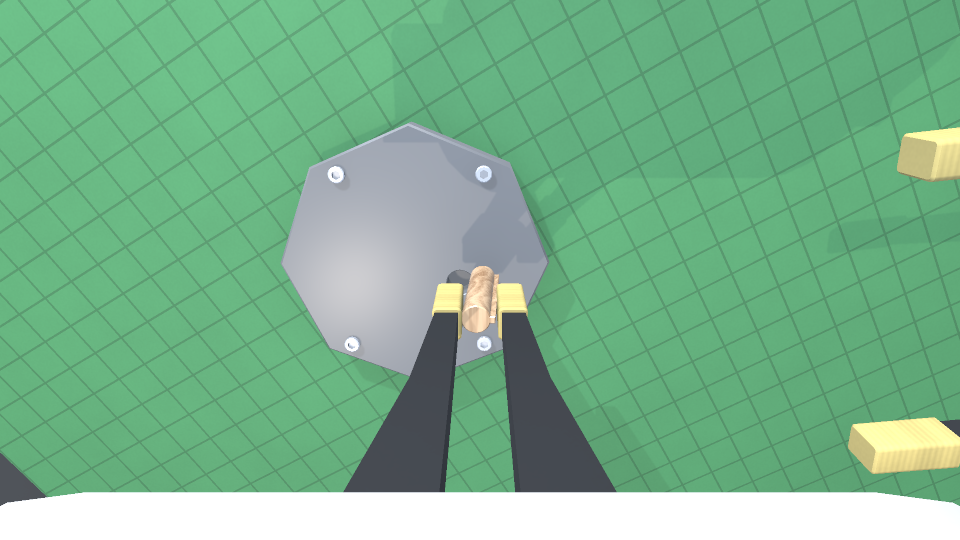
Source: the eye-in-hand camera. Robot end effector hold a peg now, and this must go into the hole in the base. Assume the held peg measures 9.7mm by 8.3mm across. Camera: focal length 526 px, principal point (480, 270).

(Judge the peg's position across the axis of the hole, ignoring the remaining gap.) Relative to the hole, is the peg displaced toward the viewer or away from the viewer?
Toward the viewer

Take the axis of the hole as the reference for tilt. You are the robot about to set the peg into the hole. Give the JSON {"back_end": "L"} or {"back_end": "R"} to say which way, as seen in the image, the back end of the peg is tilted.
{"back_end": "L"}

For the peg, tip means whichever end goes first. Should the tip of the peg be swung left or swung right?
It should be swung left.

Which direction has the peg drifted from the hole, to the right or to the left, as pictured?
It has drifted to the right.
